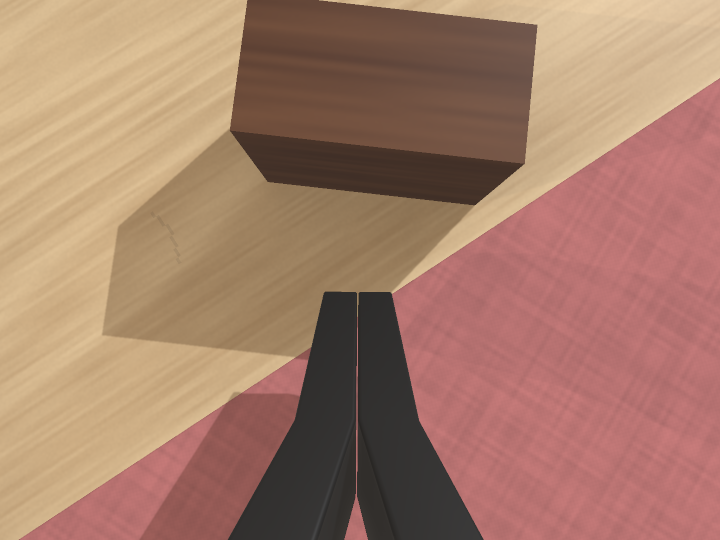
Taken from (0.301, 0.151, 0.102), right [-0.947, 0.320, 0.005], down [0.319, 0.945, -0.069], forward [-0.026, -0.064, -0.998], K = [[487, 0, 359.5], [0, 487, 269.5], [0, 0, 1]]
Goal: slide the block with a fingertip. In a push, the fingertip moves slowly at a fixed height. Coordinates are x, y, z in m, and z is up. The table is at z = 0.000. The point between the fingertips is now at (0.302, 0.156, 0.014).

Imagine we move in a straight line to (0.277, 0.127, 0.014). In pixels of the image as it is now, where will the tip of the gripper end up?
(435, 139)

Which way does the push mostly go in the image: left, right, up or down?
up

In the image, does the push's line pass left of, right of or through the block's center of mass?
Right of it

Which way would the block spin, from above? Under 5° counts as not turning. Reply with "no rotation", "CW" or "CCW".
CCW

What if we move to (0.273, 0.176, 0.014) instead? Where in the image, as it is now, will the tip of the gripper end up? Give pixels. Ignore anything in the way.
(546, 386)

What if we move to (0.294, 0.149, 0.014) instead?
(389, 281)
